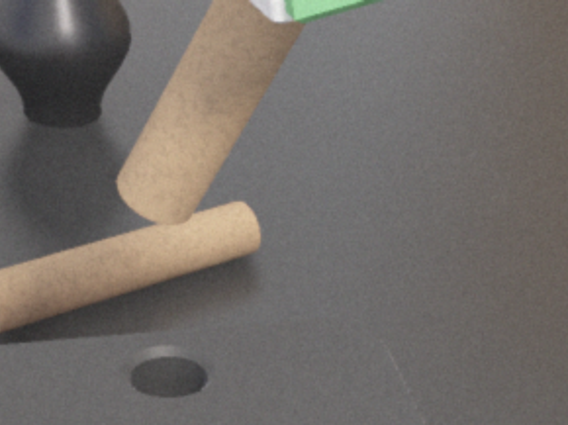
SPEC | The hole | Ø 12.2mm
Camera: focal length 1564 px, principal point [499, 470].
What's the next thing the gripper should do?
Tilt the held pin's top 24.0° to the left and 12.3° away from the viewer, pivoting on its tip. Shift the held pin 1 mm to the right. Then slide it straight in.
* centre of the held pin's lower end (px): [155, 195]
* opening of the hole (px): [168, 370]
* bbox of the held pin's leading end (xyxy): [116, 166, 192, 225]
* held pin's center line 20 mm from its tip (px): [212, 94]
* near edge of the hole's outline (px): [169, 392]
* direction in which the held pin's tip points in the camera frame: [-0.53, 0.60, 0.60]
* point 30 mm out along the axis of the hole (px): [165, 202]
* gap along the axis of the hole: 31 mm
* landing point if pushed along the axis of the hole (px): [159, 372]
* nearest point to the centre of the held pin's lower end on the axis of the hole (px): [165, 194]
